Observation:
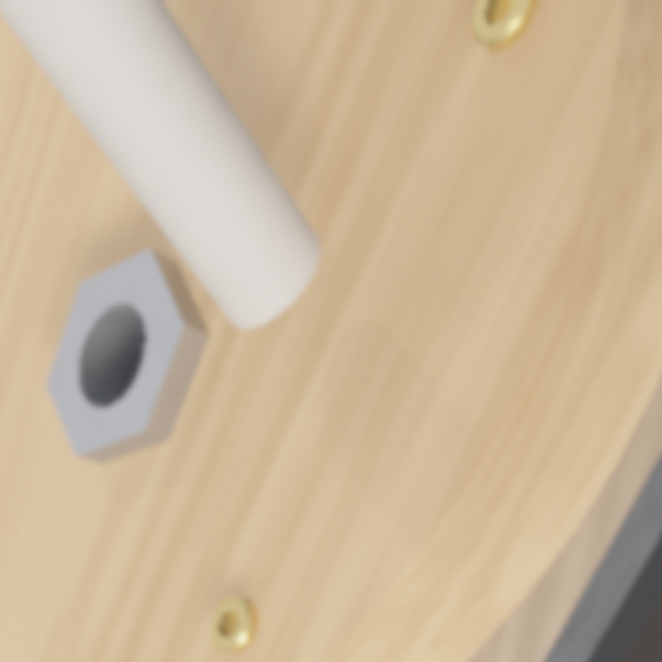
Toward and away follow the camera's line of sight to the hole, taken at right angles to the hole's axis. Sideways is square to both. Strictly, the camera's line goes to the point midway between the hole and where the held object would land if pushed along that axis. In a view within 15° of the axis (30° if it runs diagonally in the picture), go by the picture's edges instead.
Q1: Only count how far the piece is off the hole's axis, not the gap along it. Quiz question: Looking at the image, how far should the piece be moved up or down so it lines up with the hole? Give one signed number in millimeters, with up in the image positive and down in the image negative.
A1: -8.4 mm
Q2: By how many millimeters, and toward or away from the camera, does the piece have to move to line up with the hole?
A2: 16.8 mm away from the camera.
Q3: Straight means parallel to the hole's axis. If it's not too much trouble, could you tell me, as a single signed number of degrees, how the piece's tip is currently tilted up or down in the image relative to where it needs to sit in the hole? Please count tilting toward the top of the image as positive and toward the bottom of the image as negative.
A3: -22°
